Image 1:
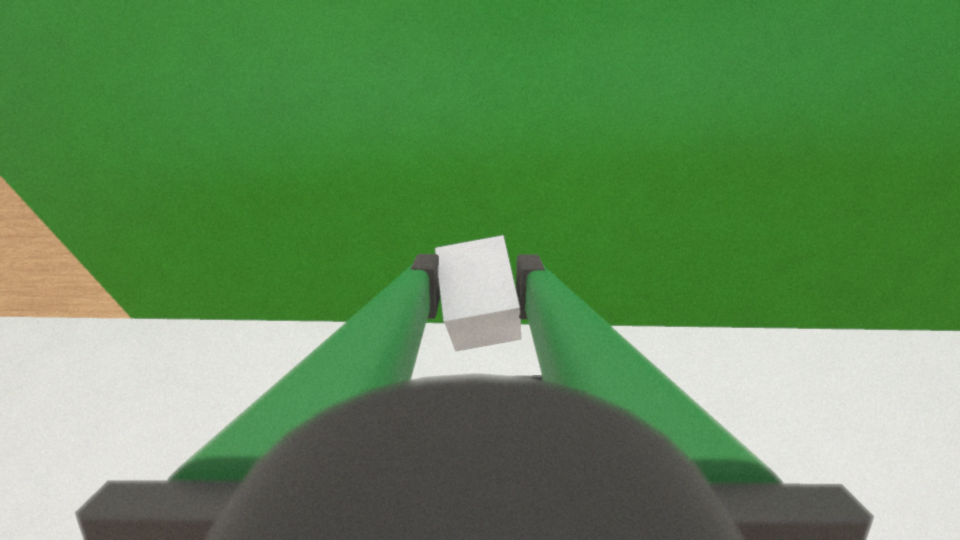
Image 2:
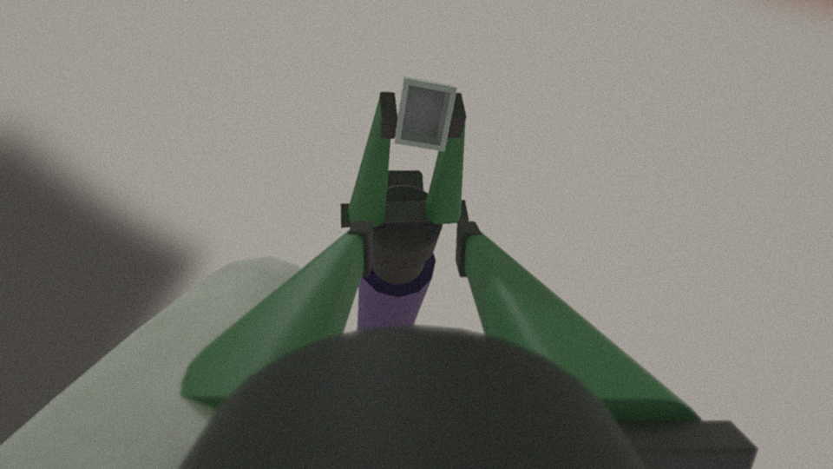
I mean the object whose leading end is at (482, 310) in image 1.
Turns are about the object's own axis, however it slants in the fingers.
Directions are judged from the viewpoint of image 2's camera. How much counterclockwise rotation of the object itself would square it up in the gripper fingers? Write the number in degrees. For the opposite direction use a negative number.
+8.7
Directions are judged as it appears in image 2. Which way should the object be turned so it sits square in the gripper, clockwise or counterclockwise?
Counterclockwise
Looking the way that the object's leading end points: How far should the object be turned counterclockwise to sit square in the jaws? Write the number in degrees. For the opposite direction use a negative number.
-8.7
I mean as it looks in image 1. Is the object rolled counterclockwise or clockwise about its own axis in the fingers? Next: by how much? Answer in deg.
Counterclockwise, 8.7 degrees
